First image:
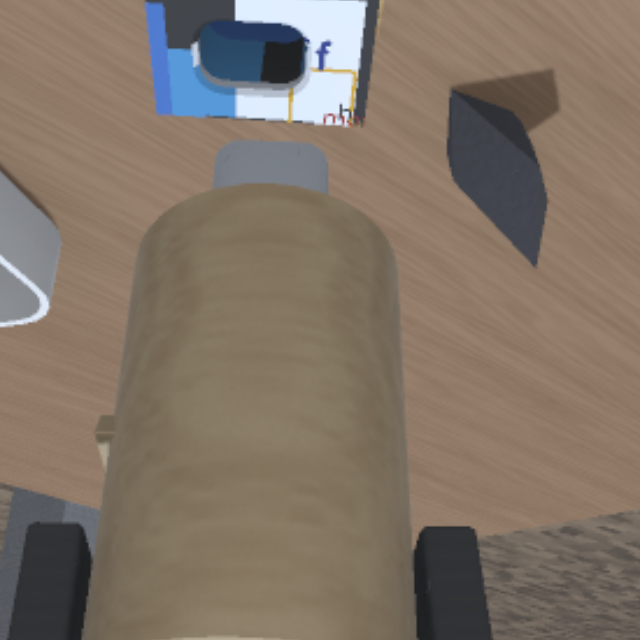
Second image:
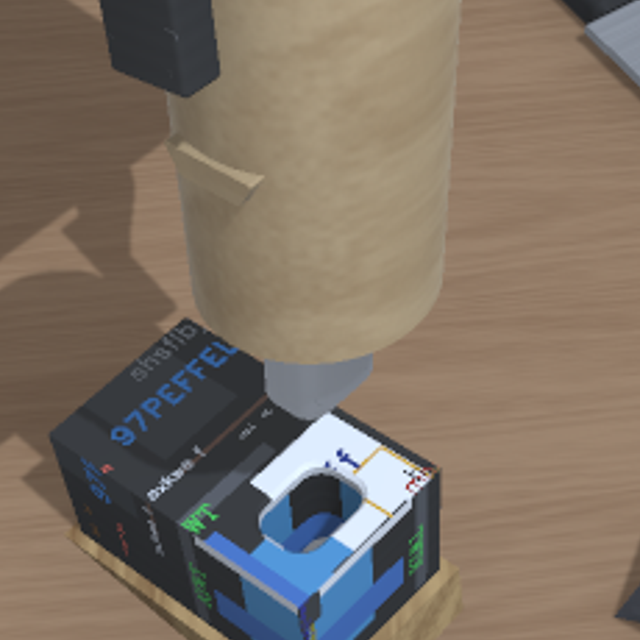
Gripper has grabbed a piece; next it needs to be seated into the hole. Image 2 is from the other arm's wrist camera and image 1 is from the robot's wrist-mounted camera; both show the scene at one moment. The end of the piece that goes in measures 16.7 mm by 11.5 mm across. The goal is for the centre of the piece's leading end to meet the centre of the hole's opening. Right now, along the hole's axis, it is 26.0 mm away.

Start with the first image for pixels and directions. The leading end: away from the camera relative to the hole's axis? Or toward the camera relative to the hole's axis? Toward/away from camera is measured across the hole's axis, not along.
toward
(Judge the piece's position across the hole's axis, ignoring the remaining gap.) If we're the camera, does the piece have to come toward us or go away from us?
away from us
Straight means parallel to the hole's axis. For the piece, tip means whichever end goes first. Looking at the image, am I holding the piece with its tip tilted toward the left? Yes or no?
Yes
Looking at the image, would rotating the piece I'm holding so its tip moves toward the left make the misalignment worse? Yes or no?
Yes
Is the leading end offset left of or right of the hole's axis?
right
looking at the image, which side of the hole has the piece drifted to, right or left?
right
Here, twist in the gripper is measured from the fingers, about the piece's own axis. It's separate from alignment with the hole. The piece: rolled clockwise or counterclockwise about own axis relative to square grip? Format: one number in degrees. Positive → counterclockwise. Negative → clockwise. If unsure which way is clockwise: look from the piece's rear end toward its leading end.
0
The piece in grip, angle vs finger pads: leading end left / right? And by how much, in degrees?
2° right
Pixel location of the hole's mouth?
x=251, y=59
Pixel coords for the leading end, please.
x=271, y=169
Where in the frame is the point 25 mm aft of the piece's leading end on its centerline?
x=265, y=299
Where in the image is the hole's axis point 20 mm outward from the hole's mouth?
x=240, y=141
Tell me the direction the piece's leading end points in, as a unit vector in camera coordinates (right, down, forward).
[0.04, -0.85, 0.53]
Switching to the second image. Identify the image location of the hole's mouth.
x=310, y=505
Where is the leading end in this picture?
x=319, y=380
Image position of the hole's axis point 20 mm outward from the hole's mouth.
x=301, y=427
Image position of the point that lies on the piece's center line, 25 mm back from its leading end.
x=315, y=253
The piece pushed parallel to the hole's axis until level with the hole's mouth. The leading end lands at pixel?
x=328, y=486
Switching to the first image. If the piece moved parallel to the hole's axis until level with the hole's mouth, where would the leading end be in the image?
x=282, y=60
